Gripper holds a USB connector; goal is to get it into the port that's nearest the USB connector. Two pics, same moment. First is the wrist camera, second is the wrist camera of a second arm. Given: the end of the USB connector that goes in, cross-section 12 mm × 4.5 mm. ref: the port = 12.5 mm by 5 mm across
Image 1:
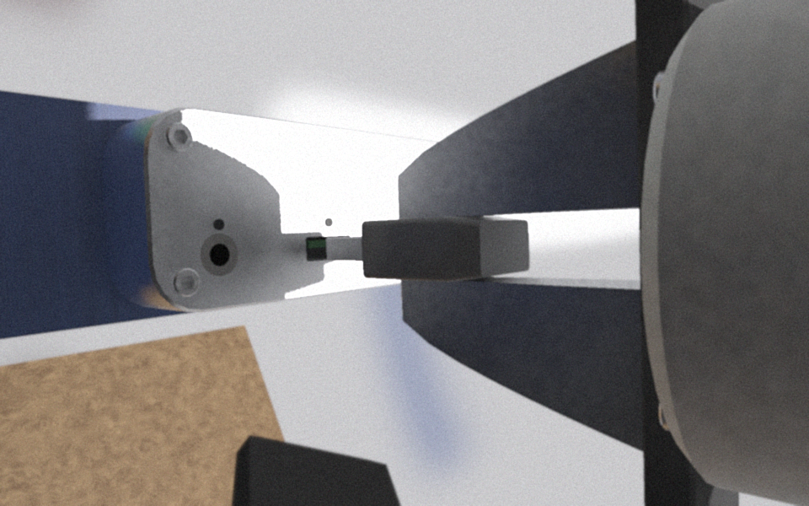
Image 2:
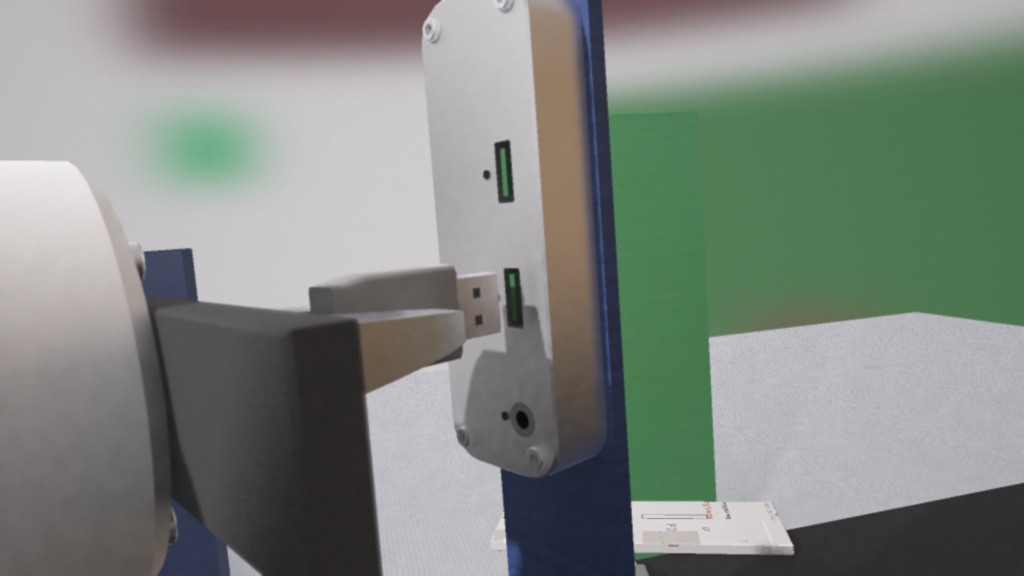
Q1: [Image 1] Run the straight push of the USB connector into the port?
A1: Yes. It's lined up and straight, so guide it straight in.
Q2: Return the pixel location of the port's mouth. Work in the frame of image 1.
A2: (329, 247)
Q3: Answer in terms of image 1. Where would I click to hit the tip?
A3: (348, 247)
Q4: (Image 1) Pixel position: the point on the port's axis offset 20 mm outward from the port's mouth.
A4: (402, 247)
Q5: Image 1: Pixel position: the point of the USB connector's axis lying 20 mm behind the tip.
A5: (425, 247)
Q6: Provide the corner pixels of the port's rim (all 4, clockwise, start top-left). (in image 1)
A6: (305, 236), (350, 234), (351, 258), (306, 261)
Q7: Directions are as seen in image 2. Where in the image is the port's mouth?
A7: (513, 298)
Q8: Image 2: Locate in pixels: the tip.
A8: (492, 302)
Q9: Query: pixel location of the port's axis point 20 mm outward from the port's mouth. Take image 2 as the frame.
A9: (434, 311)
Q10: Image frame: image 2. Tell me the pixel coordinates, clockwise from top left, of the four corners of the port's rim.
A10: (503, 268), (519, 268), (523, 328), (507, 327)
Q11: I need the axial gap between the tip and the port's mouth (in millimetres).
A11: 5.7
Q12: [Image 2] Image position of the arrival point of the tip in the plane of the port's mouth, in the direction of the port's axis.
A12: (513, 298)
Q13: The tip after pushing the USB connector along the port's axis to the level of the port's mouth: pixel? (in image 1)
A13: (329, 247)
